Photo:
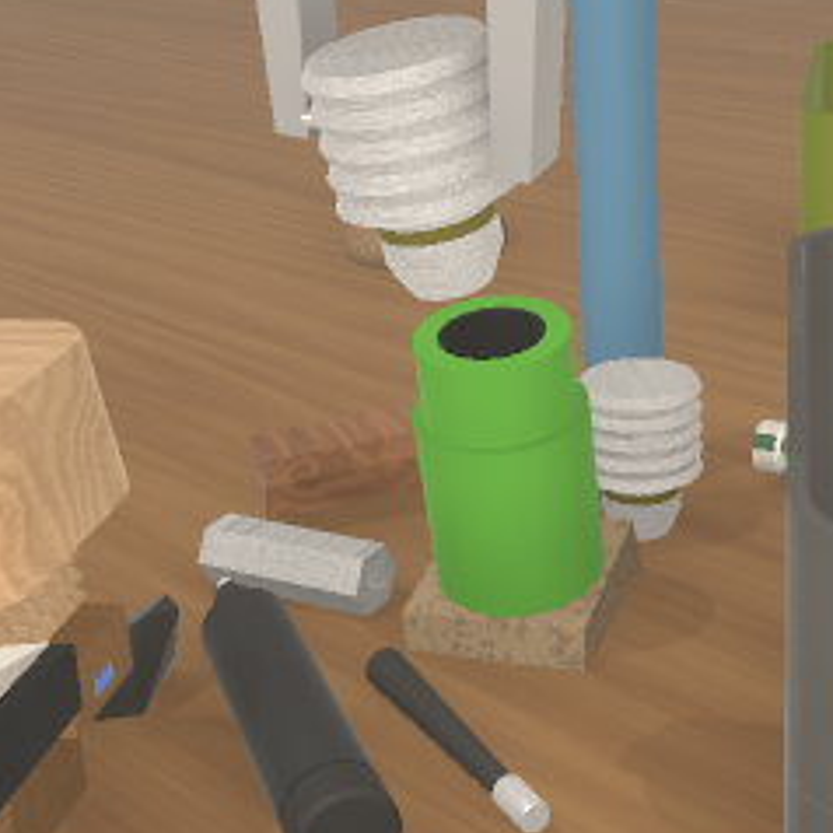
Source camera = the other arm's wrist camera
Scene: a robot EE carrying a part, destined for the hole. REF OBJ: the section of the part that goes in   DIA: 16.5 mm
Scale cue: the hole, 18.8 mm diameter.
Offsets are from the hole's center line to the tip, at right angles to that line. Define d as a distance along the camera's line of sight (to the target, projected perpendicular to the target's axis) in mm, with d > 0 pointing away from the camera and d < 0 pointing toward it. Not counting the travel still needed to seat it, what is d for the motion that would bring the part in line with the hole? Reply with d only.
51
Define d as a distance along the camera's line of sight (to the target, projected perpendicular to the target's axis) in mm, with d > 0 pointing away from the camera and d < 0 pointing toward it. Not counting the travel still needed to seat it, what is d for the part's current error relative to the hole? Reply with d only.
-51
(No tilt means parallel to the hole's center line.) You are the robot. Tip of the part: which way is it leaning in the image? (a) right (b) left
a
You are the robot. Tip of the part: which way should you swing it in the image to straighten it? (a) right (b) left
b
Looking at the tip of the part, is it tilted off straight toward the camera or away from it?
Toward
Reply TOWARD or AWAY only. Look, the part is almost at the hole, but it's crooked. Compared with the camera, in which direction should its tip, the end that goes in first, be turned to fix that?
AWAY
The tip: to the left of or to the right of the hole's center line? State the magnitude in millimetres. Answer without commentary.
5 mm left
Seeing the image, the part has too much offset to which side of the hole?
The left
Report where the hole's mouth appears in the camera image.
(491, 332)
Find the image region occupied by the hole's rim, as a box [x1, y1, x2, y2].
[438, 307, 544, 359]
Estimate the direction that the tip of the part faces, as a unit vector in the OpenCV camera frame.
[0.19, 0.87, 0.45]
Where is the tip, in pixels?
(452, 282)
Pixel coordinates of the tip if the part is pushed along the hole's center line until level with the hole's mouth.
(481, 494)
